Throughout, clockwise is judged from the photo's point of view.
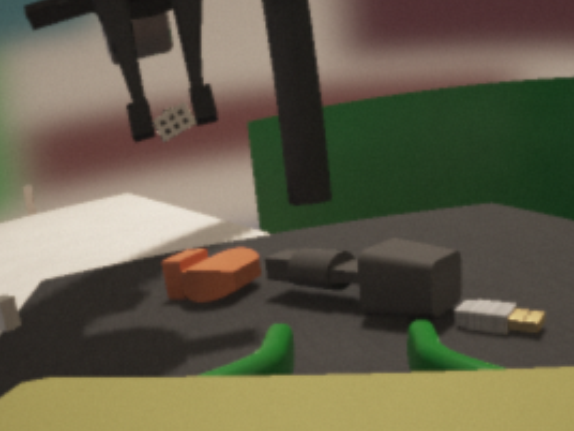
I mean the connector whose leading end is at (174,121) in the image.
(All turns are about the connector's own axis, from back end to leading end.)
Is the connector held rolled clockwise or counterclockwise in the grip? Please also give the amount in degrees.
17° counterclockwise
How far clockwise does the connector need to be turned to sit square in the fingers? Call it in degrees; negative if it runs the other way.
+17
